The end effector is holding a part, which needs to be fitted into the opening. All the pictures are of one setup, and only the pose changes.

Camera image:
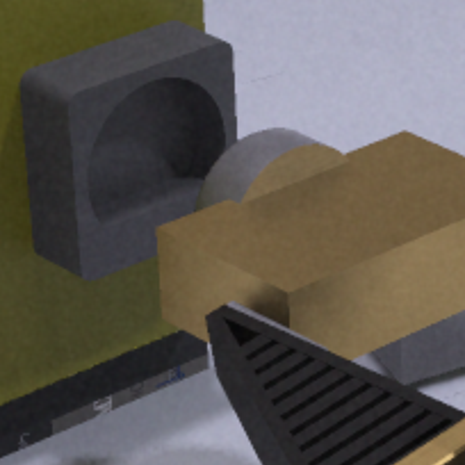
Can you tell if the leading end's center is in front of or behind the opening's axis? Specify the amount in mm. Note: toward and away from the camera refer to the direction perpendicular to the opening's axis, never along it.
behind, 0.1 mm

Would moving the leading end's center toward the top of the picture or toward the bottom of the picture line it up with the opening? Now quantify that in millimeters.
0.0 mm

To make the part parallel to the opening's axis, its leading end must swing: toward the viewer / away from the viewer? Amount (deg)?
0°

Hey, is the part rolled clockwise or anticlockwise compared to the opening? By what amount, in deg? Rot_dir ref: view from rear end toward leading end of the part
0°
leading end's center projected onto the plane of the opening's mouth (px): (157, 160)

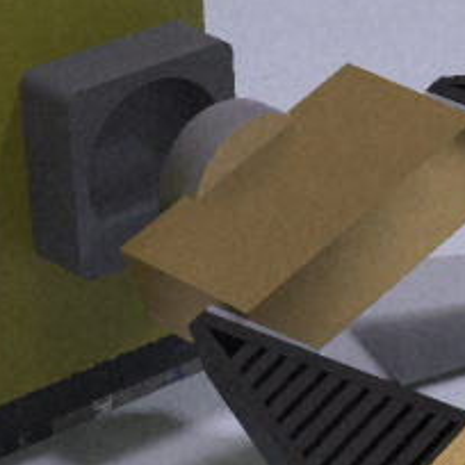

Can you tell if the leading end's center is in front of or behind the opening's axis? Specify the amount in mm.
behind, 3.3 mm

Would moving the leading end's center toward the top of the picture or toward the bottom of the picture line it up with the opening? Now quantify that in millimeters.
down, 2.4 mm

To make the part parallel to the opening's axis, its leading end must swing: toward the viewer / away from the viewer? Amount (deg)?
0°

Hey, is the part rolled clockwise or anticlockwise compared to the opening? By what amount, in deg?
anticlockwise, 20°
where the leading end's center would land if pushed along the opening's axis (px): (174, 154)

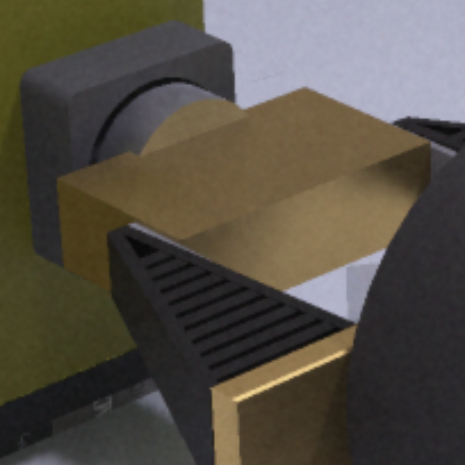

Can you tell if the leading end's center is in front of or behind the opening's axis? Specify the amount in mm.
0.0 mm

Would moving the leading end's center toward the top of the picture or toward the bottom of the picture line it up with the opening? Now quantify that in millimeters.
0.0 mm

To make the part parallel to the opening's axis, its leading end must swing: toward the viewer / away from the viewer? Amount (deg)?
0°

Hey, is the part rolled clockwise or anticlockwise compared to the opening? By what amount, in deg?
0°
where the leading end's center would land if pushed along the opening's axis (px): (157, 160)

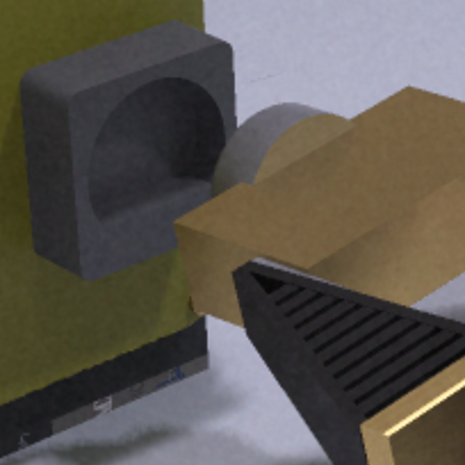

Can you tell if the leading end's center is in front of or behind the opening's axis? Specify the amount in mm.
behind, 3.3 mm

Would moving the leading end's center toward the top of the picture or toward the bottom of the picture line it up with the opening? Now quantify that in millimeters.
down, 5.1 mm

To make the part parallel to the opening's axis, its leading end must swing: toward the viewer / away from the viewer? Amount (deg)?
toward, 2°

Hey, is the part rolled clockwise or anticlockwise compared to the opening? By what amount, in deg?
anticlockwise, 8°
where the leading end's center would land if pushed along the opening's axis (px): (181, 141)

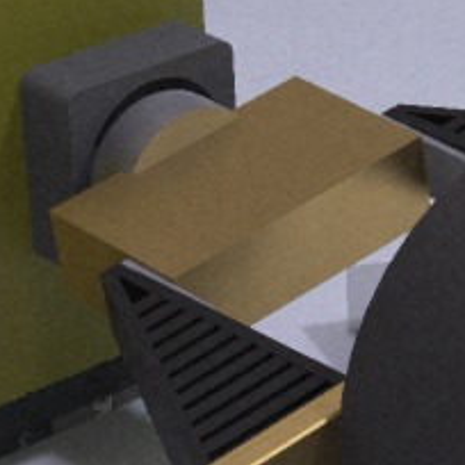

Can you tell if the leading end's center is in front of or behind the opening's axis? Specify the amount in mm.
in front, 1.7 mm

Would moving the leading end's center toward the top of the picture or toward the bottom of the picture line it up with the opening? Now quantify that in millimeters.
up, 1.3 mm

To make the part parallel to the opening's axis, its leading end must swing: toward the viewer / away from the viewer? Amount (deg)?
away, 1°

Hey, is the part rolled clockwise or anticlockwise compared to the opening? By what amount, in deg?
anticlockwise, 9°
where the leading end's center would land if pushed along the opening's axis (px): (148, 164)

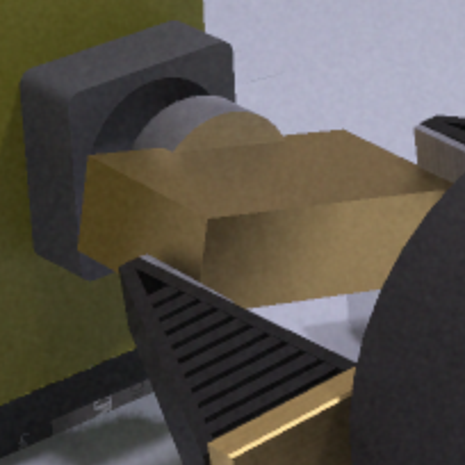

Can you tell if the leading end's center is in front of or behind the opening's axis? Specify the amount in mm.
in front, 0.5 mm

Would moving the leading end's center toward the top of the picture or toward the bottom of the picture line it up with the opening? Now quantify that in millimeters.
down, 0.2 mm

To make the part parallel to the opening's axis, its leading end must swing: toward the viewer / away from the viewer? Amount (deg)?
toward, 2°

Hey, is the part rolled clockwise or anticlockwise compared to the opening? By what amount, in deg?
clockwise, 12°
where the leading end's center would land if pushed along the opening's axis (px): (156, 159)

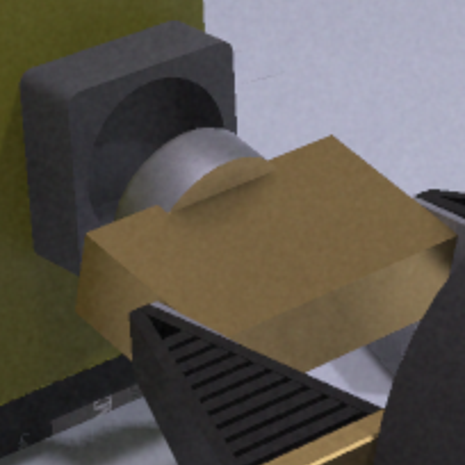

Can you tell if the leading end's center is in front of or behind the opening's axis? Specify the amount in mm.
in front, 2.9 mm

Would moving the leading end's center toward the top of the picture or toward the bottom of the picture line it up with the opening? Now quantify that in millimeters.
up, 4.4 mm

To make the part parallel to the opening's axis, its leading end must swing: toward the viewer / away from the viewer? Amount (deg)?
away, 11°

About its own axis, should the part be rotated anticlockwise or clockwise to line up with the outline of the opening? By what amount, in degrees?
0°
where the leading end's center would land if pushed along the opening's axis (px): (136, 177)

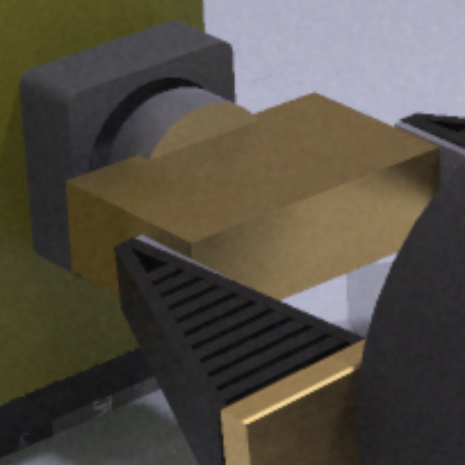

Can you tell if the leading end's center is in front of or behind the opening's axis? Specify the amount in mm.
behind, 0.4 mm

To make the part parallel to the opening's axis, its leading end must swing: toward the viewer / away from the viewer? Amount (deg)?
0°

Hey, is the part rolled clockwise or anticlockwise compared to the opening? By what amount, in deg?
clockwise, 1°
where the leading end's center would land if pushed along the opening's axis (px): (159, 161)
